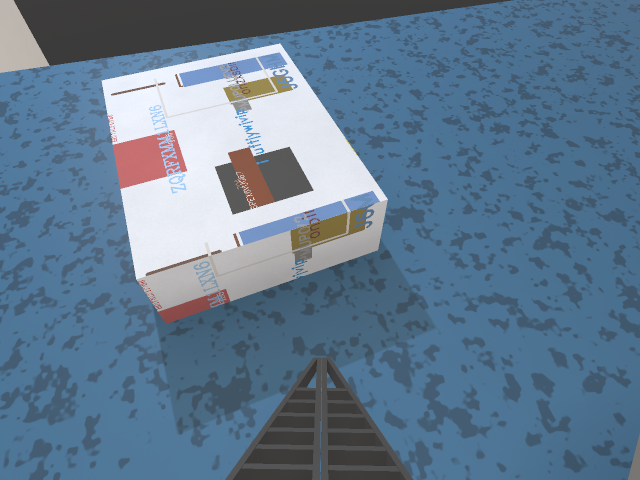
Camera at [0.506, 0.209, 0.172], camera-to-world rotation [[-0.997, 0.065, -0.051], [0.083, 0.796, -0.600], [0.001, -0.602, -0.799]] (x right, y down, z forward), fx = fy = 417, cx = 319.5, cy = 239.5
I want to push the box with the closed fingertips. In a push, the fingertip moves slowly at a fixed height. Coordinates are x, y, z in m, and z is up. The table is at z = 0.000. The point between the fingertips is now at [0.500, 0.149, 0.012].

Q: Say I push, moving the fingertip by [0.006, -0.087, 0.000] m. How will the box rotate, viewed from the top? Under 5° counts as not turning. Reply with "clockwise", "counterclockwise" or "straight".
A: counterclockwise

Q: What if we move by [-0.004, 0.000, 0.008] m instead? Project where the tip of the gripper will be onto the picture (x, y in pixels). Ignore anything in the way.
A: [332, 354]

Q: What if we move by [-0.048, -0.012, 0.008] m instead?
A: [439, 315]

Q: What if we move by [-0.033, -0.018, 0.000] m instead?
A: [395, 316]

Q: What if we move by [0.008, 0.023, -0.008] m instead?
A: [305, 432]
